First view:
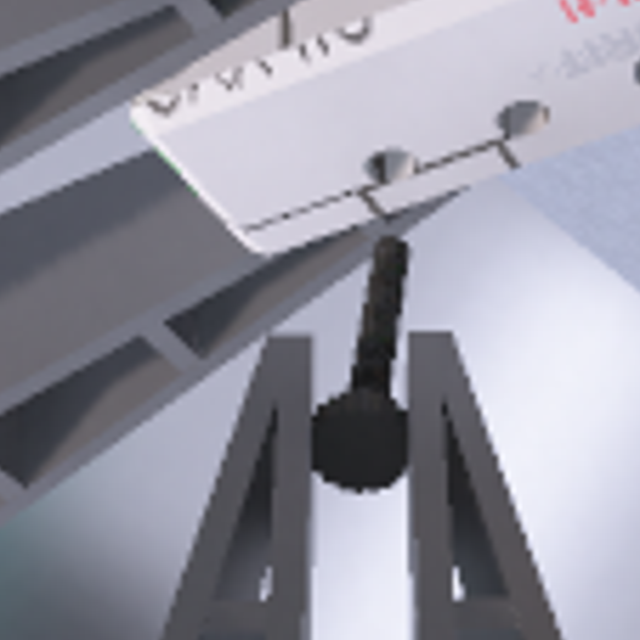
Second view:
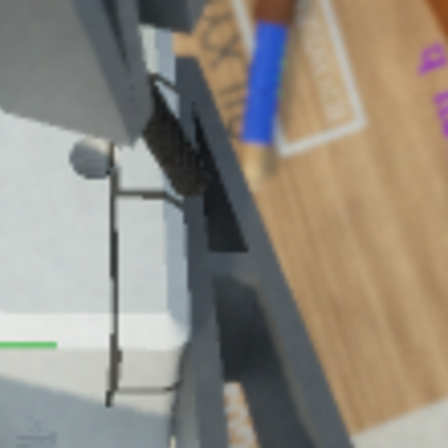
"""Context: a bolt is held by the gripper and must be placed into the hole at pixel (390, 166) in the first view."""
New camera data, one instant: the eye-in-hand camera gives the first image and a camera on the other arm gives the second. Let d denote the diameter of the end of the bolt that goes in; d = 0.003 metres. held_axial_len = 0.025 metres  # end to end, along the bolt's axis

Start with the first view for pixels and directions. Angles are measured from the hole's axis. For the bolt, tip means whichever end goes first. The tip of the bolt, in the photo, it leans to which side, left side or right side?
right
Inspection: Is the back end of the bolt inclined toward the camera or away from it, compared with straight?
The back end is inclined 21.8° toward the camera.
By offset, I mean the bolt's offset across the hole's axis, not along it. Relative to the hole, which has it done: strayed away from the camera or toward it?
away
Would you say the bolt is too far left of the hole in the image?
Yes
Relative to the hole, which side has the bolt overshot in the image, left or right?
Left
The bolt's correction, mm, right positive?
1 mm
